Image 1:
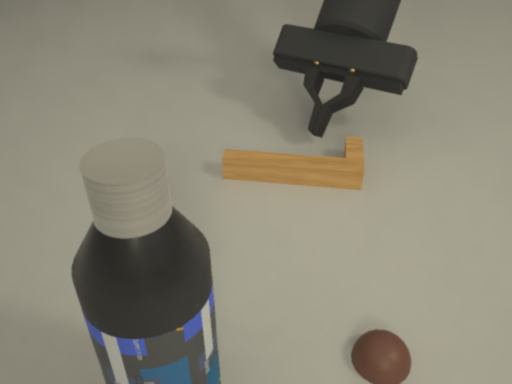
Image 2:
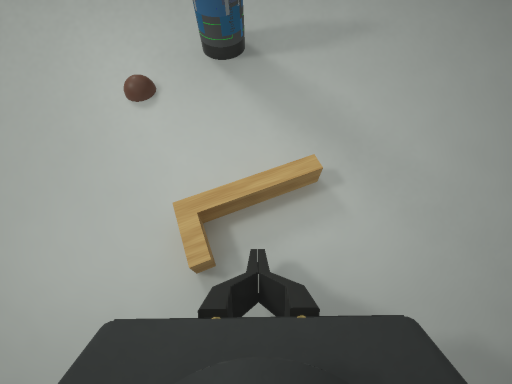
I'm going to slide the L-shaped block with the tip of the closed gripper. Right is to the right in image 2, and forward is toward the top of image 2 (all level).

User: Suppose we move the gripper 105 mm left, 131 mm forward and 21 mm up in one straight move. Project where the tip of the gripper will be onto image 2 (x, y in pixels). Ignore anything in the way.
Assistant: (132, 99)

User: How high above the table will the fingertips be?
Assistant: 36 mm

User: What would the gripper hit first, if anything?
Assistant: The L-shaped block
